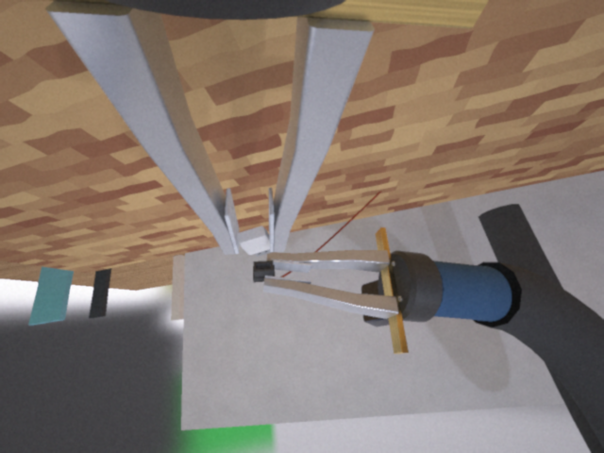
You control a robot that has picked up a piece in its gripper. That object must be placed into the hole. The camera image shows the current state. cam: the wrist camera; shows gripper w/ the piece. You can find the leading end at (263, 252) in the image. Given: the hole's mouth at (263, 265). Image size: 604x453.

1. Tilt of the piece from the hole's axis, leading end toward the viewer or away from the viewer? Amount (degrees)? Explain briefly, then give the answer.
Leading end at (263, 252)
30 mm back along its center line: (254, 238)
If it were straight, that would be at (262, 232)
The difference has a component of 5.3 px toward the viewer
At about 1.34 px/mm, that's 5.3 / 1.34 = 4.0 mm
Its rear end leans asin(4.0 / 30) = 8° that way, so its leading end points away from the viewer
Final answer: 8° away

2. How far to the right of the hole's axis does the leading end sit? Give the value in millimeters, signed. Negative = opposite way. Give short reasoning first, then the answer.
Leading end at (263, 252), hole at (263, 265)
Gap along the axis ≈ 27.0 mm
Pushed straight in, it lands at (264, 265)
Its miss has a component of 1.5 px to the right
Scale that way ≈ 1.17 px/mm
Offset = 1.5 / 1.17 = 1.3 mm
Final answer: +1.3

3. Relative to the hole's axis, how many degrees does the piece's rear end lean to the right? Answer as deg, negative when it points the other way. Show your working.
Leading end at (263, 252)
30 mm back along its center line: (254, 238)
If it were straight, that would be at (262, 232)
The difference has a component of 8.7 px to the left
At about 1.56 px/mm, that's 8.7 / 1.56 = 5.6 mm
Its rear end leans asin(5.6 / 30) = 11° that way, so its leading end points to the right
Final answer: -11

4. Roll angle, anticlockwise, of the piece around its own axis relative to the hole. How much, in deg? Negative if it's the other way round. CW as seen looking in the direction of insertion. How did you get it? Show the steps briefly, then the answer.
Across its leading end, its midline runs from (256, 254) to (271, 249)
Matched to the hole, that would run from (256, 252) to (271, 251)
So it's rolled about 11° anticlockwise
Final answer: +11
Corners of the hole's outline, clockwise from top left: (255, 263), (270, 262), (270, 268), (256, 269)
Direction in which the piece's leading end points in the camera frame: [0.10, 0.37, 0.93]
